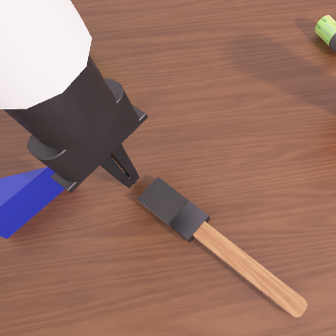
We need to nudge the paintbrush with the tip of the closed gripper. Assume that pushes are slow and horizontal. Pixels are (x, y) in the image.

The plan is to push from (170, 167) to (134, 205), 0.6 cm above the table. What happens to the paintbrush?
It slides, and turns counterclockwise by about 20° (seen from above).
